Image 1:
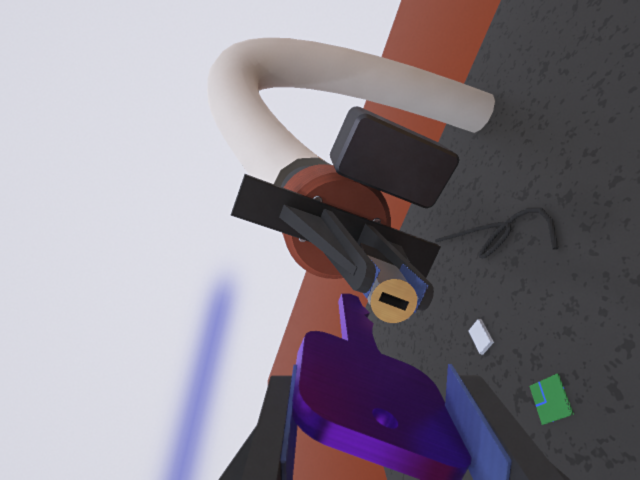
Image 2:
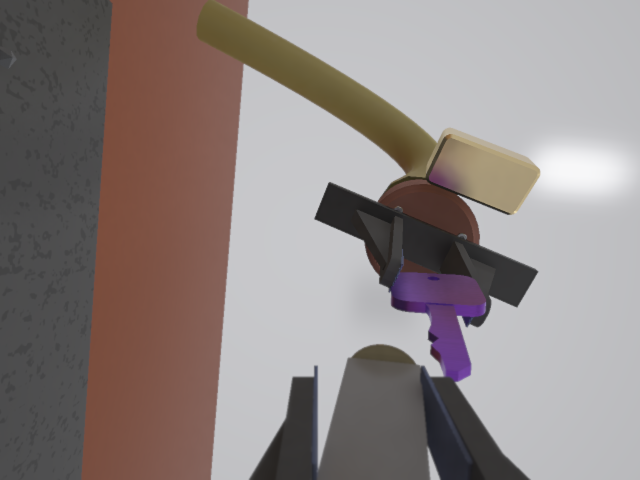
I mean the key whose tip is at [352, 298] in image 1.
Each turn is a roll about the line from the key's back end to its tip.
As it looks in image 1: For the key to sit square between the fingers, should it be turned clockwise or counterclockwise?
counterclockwise

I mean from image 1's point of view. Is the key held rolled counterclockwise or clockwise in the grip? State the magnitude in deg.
clockwise, 22.3°

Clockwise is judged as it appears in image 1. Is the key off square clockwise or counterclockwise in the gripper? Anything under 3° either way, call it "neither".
clockwise

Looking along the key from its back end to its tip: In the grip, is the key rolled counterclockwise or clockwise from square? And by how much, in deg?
clockwise, 22.3°
